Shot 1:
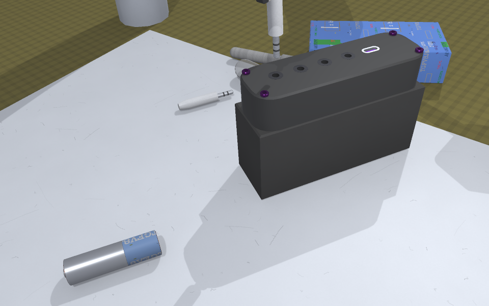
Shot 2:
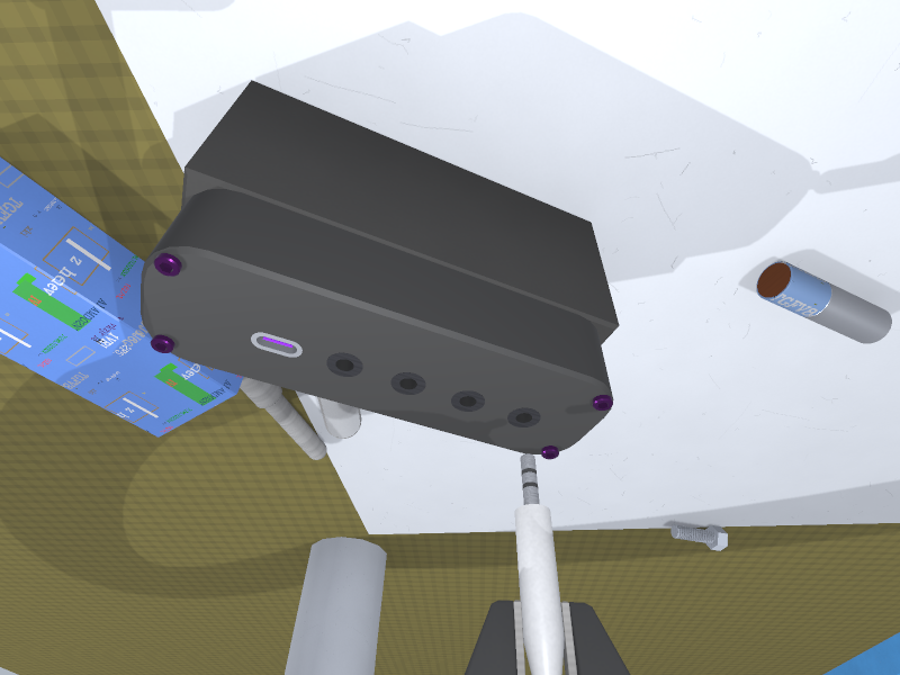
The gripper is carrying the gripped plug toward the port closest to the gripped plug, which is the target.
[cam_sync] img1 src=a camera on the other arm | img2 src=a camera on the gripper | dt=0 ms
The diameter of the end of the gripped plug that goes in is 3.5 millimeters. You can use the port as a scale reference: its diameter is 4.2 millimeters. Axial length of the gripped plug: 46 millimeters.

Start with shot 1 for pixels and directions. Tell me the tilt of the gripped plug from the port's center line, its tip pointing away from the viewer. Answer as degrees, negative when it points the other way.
-1
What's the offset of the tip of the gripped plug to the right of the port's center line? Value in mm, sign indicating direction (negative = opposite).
1
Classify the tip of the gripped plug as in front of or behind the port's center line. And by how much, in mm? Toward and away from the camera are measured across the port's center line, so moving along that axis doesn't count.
0 mm
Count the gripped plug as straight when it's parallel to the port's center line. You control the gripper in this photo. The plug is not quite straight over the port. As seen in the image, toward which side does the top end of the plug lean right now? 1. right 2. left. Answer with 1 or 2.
2
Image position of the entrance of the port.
[275, 75]
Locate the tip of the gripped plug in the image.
[276, 57]
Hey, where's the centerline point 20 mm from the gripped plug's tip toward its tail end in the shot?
[275, 22]
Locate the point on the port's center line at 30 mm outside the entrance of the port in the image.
[275, 25]
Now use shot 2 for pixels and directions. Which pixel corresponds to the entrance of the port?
[524, 417]
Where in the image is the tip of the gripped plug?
[527, 455]
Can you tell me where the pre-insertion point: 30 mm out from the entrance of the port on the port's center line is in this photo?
[532, 531]
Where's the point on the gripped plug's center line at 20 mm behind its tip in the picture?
[534, 538]
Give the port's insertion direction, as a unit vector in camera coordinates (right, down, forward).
[0.03, -0.71, 0.70]
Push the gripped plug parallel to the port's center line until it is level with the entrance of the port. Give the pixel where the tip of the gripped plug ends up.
[524, 416]
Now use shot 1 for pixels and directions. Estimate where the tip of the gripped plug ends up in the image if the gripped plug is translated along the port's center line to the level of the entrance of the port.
[276, 75]
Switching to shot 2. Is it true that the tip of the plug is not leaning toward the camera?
No
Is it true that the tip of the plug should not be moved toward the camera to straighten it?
Yes
